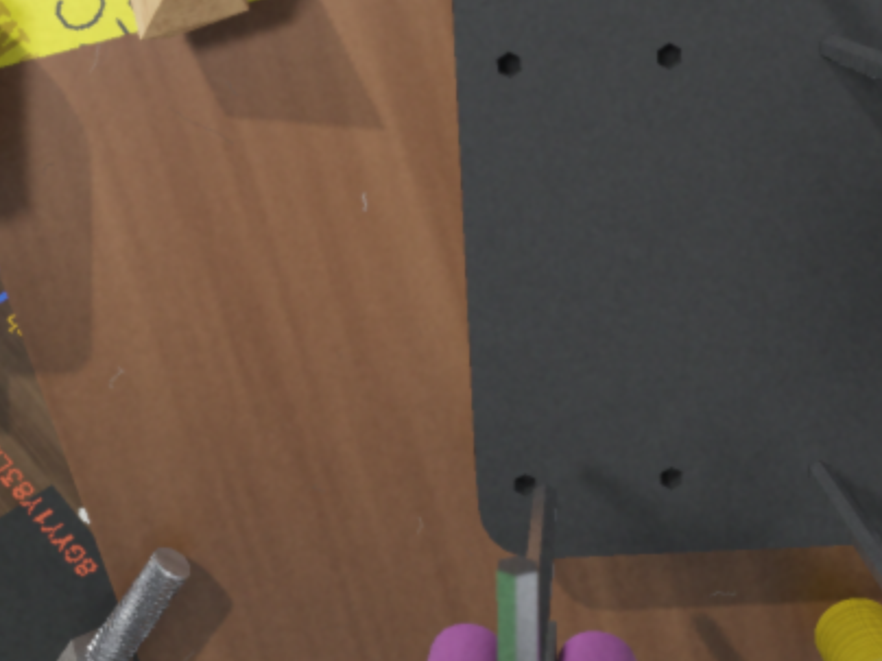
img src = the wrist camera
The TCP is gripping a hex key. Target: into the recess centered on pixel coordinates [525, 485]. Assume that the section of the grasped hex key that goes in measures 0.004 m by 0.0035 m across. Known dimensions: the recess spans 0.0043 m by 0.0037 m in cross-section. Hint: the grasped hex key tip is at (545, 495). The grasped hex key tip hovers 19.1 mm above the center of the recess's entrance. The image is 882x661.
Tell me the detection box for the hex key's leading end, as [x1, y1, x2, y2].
[534, 483, 557, 506]

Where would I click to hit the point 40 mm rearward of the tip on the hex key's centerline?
(534, 635)

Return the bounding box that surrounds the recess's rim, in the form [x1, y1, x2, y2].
[514, 474, 536, 495]

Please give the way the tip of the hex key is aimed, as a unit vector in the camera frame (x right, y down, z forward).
[0.14, -0.16, 0.98]

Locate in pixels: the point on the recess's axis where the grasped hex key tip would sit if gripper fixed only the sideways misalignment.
(535, 545)

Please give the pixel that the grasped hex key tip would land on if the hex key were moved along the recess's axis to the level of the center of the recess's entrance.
(534, 438)

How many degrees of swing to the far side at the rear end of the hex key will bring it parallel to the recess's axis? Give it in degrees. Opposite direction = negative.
6

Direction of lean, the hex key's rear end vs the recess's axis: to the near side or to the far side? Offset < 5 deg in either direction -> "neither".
near side

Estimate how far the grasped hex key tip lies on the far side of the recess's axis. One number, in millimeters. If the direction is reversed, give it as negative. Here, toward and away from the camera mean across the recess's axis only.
-8.2

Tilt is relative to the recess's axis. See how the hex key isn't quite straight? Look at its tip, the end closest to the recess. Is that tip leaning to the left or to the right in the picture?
Right

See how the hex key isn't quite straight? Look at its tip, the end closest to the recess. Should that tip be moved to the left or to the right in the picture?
Left
